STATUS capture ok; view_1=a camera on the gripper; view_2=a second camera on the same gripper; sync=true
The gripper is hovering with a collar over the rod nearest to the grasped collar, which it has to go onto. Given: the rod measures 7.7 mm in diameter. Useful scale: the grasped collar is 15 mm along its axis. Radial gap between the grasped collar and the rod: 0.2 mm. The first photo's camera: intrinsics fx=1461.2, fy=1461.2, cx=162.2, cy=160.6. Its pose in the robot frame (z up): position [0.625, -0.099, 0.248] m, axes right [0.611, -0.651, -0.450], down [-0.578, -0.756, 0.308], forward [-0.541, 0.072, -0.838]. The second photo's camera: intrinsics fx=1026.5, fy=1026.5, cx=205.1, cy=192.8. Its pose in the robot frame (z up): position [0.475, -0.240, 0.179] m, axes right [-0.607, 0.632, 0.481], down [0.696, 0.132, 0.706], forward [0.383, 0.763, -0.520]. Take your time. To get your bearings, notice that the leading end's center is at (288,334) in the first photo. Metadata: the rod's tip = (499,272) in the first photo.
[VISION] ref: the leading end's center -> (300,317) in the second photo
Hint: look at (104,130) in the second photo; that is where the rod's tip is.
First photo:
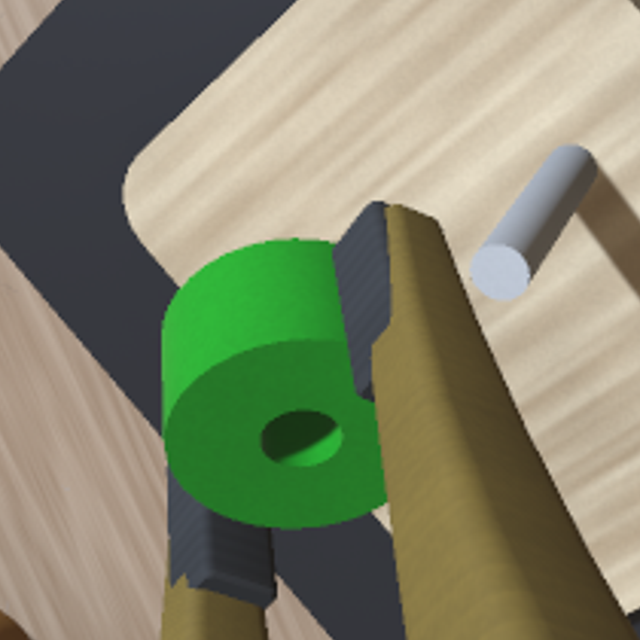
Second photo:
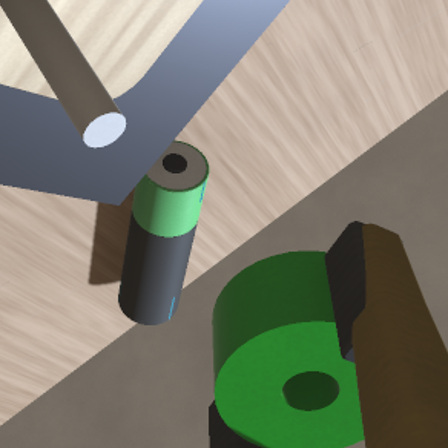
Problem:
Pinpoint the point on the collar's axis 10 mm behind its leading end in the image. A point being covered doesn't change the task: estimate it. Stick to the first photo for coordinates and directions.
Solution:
(296,403)

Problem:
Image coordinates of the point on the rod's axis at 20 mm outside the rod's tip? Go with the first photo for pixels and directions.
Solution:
(455,336)

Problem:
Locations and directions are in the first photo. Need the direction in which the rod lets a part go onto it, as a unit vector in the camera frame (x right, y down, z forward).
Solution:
[0.45, -0.31, 0.84]

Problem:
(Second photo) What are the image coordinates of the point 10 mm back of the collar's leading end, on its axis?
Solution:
(307,366)

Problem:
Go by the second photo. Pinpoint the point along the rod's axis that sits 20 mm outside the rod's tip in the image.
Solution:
(161,218)

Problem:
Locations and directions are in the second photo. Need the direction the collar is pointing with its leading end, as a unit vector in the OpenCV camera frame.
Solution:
[-0.02, -0.60, 0.80]

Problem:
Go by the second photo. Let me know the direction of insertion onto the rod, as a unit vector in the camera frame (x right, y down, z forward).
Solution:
[-0.48, -0.71, 0.52]

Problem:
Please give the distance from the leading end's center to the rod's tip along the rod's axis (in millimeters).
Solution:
41.6 mm

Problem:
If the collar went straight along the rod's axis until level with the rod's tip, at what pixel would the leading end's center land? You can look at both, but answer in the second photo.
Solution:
(173,131)

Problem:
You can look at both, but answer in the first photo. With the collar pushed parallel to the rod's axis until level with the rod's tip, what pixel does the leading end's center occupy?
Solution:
(409,203)

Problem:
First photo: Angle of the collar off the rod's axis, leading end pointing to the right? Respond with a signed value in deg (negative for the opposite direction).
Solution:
-27

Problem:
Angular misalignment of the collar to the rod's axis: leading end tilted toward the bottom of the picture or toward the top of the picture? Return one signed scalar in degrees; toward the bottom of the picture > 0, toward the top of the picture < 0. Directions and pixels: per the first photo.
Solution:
-17

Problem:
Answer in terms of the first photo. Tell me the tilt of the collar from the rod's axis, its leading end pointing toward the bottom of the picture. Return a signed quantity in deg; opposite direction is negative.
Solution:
-17

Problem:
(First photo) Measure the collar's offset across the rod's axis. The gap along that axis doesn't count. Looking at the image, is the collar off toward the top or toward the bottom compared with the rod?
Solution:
It's off toward the top of the image.

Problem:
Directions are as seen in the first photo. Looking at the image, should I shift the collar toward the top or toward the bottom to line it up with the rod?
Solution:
Shift it toward the bottom of the image.

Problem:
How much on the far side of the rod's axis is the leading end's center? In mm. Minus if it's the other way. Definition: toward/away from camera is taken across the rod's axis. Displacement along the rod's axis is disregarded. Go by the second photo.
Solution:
10.9
